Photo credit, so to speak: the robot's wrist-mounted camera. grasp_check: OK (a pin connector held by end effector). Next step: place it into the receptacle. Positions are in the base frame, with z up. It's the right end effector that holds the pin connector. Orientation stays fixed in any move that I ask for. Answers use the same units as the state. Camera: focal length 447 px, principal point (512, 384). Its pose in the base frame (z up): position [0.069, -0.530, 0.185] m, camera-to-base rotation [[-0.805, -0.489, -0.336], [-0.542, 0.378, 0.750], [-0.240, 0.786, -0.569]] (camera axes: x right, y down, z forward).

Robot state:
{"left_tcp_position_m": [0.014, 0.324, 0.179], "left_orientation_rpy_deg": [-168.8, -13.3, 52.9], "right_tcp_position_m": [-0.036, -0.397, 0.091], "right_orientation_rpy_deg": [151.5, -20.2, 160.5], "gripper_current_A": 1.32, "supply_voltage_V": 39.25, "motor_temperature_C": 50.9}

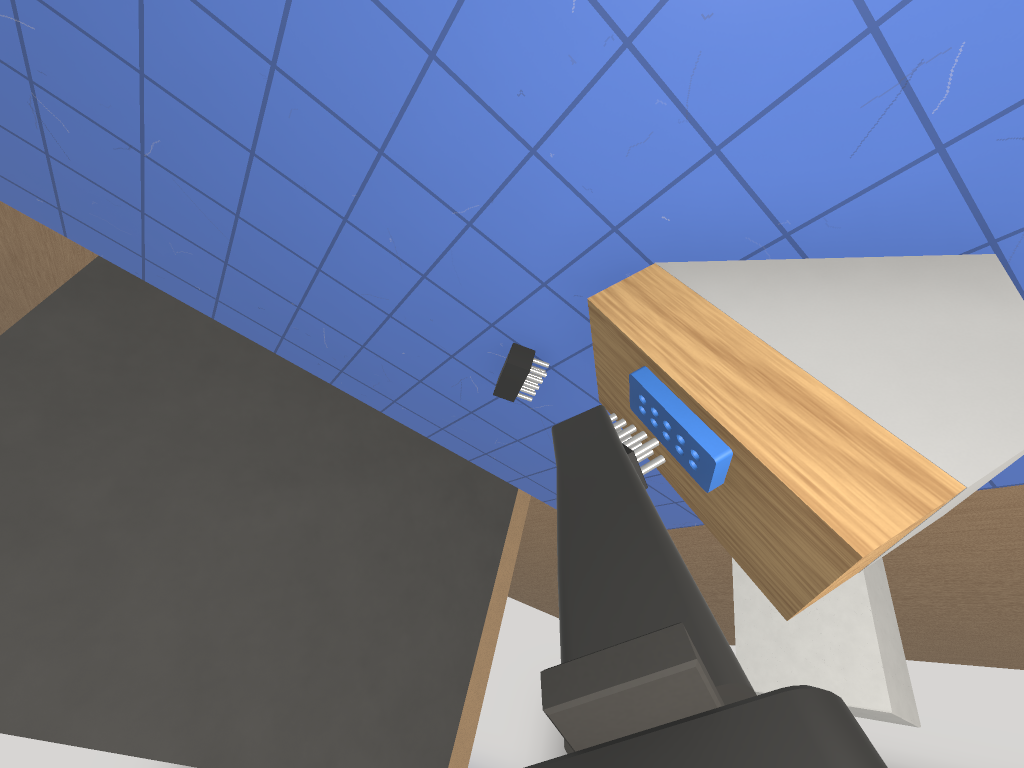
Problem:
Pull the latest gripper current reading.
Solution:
1.32 A
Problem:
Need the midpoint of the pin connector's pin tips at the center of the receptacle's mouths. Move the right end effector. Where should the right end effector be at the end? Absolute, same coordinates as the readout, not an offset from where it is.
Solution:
[-0.044, -0.405, 0.087]
